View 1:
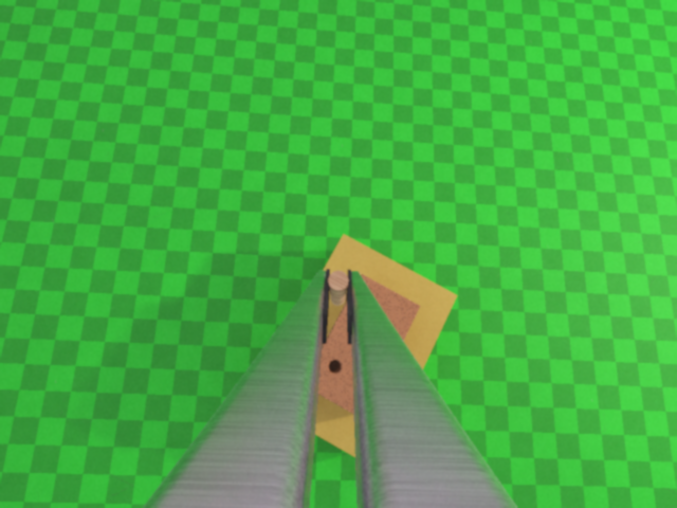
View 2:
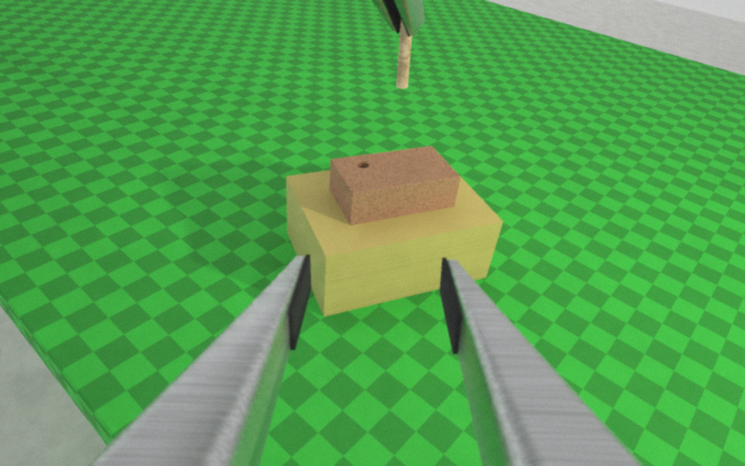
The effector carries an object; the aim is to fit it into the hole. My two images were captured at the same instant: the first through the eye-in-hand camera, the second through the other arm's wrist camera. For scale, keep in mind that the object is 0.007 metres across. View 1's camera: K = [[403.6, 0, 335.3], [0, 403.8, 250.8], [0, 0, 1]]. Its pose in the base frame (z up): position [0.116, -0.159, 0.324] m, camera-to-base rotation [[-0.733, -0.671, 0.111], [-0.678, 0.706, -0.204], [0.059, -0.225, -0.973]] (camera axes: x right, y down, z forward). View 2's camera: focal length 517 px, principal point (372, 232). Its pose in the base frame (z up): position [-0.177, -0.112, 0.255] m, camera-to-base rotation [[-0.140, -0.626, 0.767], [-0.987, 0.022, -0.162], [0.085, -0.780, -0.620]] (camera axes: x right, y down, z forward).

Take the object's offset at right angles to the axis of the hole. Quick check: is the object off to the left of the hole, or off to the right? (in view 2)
It's off to the right.

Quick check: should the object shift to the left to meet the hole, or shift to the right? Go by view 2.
It should shift to the left.

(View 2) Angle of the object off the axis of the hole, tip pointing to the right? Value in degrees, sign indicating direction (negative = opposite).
3

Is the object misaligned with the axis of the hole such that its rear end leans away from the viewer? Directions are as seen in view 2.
yes

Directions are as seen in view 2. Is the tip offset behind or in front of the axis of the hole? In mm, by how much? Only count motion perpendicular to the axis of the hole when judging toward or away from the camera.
behind, 28.2 mm

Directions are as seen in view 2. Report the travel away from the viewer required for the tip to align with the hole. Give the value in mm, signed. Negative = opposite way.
-28.2
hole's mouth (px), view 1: (334, 366)
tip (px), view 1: (338, 298)
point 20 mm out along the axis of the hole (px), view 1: (337, 368)
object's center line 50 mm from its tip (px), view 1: (338, 282)
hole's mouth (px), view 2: (362, 164)
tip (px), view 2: (401, 86)
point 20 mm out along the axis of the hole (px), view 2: (365, 135)
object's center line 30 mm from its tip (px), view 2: (405, 36)
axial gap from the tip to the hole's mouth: 41.3 mm
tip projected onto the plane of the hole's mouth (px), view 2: (394, 145)
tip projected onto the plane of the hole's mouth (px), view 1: (333, 306)
